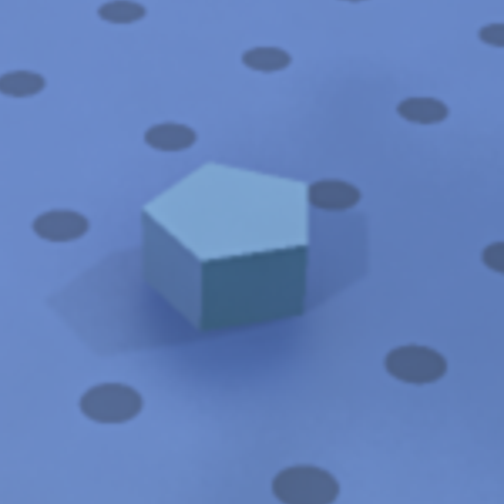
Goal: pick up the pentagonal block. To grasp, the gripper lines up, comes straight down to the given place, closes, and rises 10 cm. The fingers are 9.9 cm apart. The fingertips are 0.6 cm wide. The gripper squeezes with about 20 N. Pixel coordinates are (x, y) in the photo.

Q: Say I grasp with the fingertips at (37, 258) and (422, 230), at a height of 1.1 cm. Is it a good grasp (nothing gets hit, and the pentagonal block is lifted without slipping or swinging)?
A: Yes.
